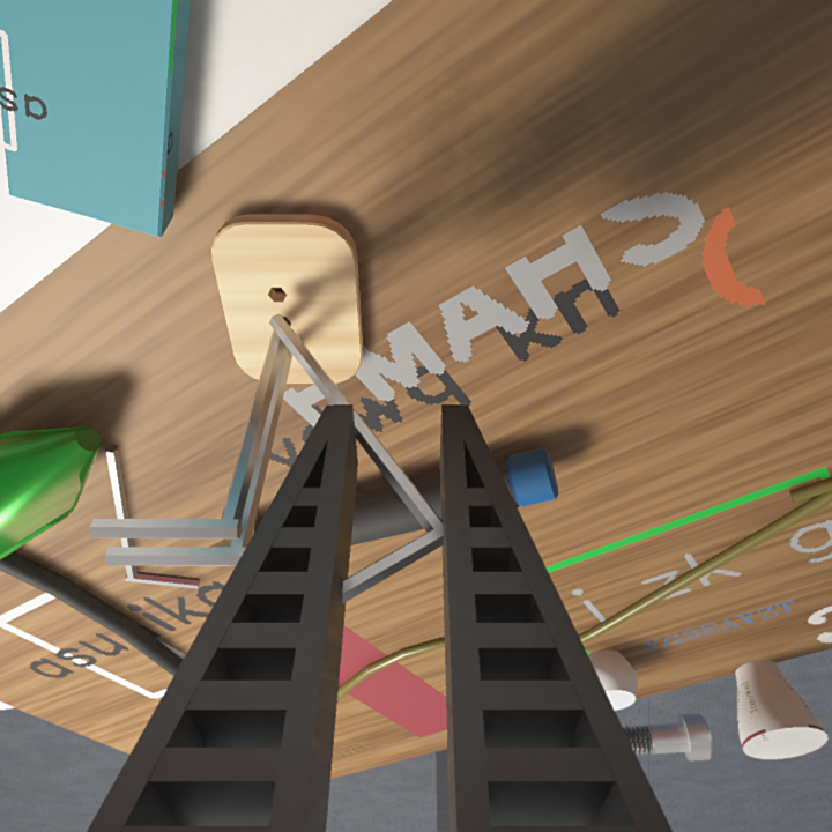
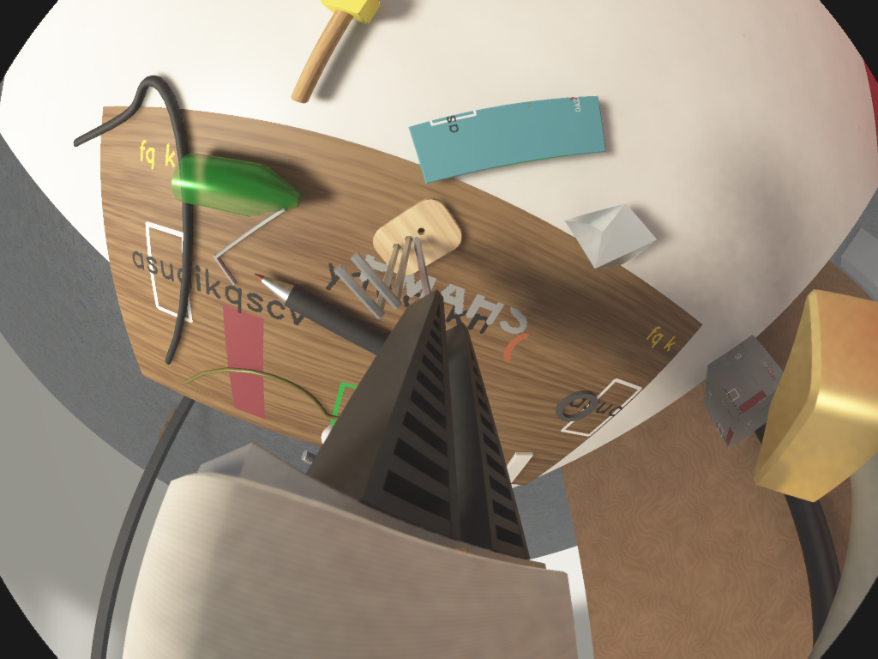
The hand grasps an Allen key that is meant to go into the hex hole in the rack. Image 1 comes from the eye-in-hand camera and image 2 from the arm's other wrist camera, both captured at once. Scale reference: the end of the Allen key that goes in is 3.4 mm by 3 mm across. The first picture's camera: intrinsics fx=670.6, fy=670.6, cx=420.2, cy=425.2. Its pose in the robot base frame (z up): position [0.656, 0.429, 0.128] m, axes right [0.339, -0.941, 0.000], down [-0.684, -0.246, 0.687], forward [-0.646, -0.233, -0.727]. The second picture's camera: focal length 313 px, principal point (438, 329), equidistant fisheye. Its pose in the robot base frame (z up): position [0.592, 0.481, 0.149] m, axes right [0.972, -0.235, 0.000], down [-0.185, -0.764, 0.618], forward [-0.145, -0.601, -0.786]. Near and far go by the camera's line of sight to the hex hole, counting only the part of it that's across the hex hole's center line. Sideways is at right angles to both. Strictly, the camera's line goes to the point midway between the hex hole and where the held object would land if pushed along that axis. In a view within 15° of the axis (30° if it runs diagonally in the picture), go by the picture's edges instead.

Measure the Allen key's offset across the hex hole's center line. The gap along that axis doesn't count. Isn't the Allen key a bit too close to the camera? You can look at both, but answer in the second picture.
No
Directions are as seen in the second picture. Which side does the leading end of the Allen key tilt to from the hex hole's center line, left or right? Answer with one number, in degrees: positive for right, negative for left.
-16.5
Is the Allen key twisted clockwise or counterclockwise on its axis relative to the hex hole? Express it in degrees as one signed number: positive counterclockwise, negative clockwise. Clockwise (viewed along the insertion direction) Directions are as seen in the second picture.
0.4
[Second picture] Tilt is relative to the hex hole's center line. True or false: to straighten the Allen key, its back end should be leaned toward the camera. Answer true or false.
true
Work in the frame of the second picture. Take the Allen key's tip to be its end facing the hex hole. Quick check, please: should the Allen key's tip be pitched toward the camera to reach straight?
No
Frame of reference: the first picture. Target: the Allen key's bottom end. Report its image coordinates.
(275, 319)
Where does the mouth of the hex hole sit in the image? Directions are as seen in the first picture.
(277, 294)
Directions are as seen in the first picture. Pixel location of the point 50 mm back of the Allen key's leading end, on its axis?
(404, 487)
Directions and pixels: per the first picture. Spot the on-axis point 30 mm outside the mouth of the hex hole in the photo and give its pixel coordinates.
(251, 384)
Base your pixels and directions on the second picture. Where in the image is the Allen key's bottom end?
(416, 238)
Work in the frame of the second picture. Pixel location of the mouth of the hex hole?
(421, 231)
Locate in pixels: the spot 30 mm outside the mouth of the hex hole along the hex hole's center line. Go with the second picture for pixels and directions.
(417, 257)
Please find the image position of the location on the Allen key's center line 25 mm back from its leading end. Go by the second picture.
(425, 284)
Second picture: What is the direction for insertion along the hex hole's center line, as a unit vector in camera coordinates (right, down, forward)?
[0.00, -0.62, 0.79]
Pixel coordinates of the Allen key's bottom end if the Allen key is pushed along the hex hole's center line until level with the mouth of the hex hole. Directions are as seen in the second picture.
(417, 234)
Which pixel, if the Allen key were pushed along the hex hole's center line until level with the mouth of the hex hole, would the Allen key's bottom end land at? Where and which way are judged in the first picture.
(279, 305)
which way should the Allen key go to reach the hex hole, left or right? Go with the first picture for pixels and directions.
left
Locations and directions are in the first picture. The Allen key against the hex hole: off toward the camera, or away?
away
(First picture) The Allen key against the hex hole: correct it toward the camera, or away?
toward the camera
